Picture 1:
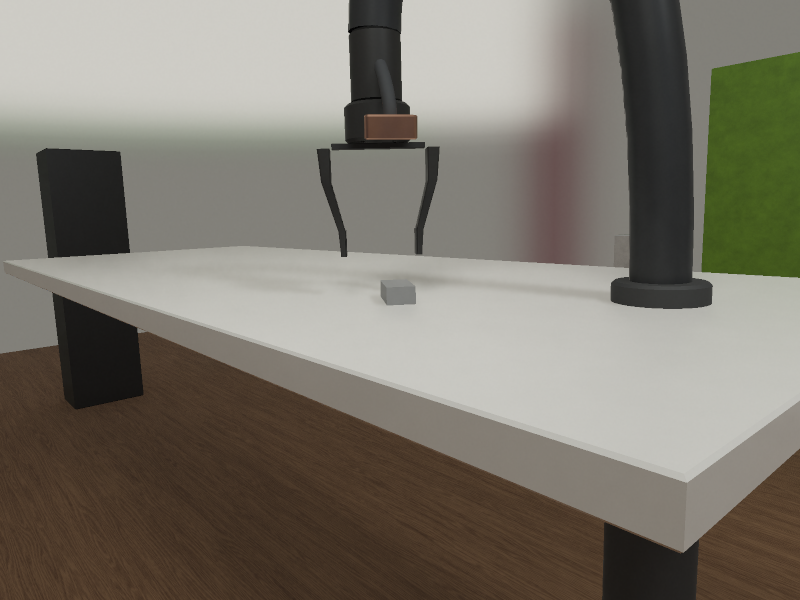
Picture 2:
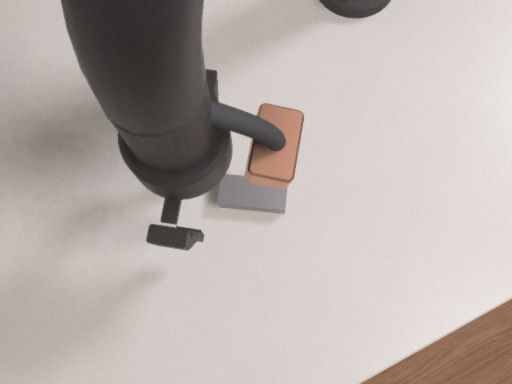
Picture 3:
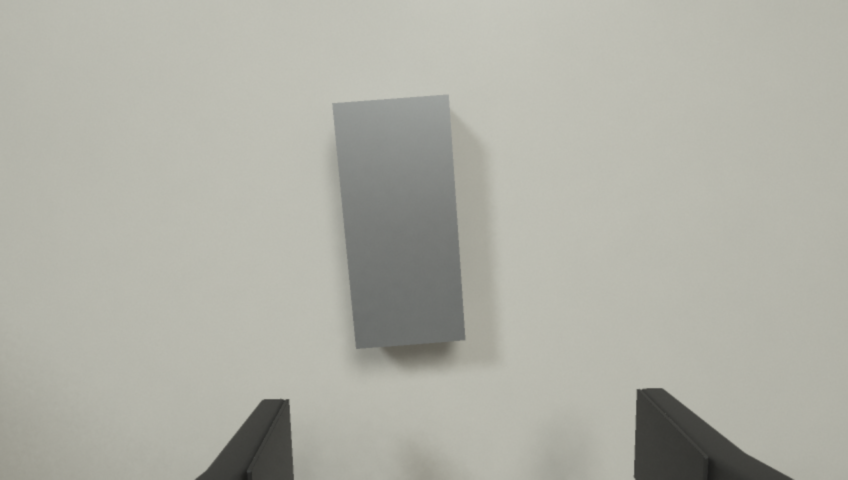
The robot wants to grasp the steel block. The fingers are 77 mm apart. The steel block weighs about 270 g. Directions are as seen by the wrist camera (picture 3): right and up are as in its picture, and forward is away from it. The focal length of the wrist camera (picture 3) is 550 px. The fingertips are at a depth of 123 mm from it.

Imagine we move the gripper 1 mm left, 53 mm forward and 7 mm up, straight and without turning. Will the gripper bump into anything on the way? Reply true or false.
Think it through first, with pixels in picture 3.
Path of the gripper's tip: [464, 438] to [448, 355]
Height above the table: 45 mm to -9 mm
After 45 mm, a finger hits the table at [578, 328].
Answer: true

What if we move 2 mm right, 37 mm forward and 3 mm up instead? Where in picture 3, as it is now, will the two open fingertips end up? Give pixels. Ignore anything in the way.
[330, 386] and [594, 378]

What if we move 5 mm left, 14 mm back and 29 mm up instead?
[249, 322] and [635, 312]
